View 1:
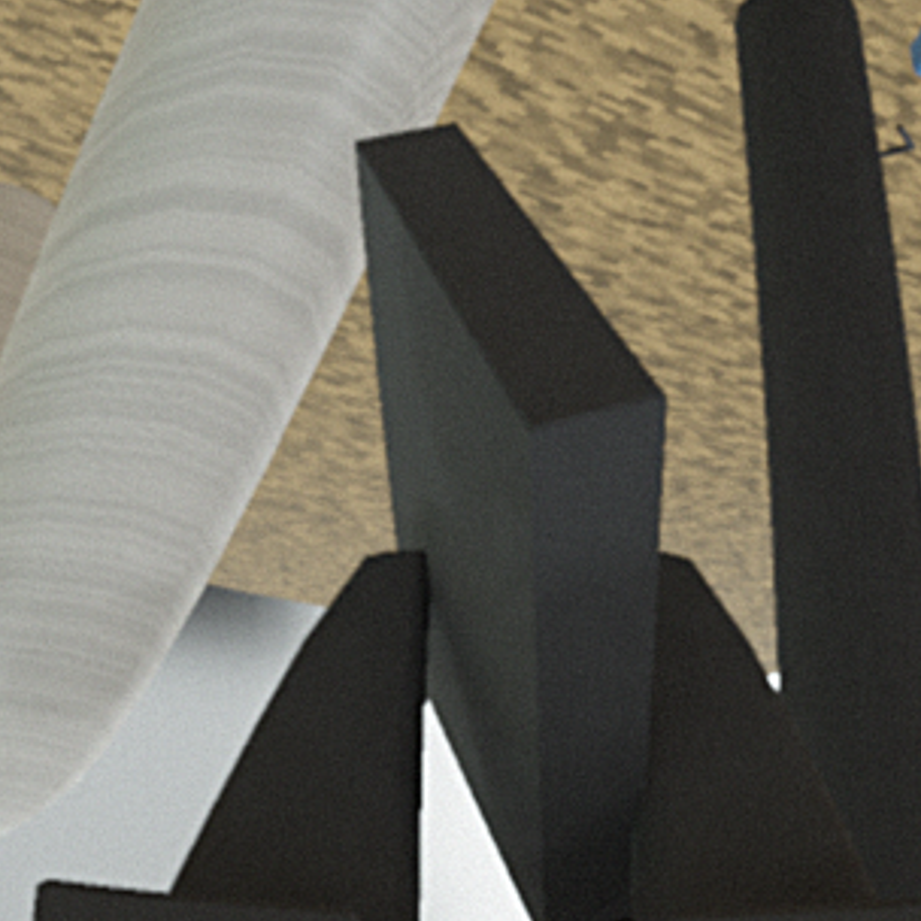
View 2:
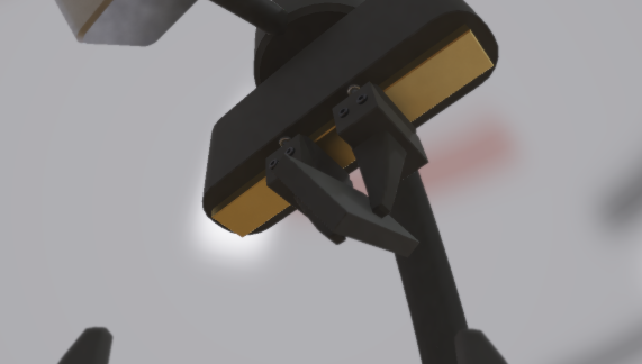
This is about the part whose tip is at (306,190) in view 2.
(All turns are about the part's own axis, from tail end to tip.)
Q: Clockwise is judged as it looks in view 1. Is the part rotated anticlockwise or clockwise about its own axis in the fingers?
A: Anticlockwise

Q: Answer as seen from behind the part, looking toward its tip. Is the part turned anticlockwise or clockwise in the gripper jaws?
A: Clockwise

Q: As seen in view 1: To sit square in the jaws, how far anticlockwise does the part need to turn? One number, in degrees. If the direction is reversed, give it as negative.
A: -23
